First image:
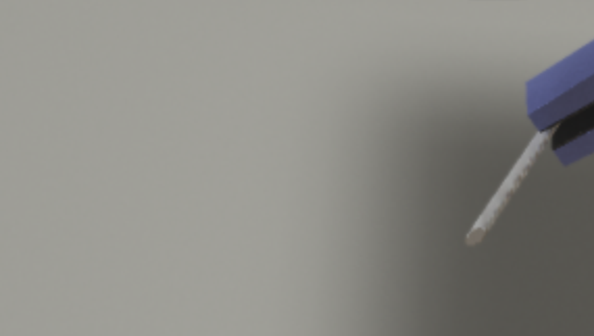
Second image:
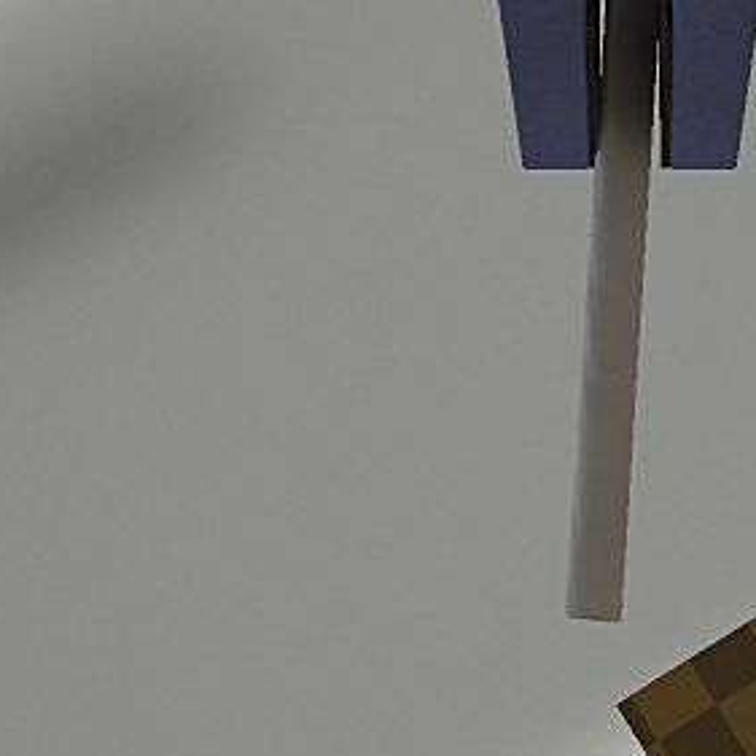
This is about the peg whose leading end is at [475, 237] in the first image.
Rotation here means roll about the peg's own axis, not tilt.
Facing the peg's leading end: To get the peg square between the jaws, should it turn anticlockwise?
no
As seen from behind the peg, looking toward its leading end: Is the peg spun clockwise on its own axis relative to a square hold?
yes
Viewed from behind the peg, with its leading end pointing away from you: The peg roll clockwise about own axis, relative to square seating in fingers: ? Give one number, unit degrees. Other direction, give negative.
+23
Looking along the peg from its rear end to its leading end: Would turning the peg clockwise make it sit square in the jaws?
no
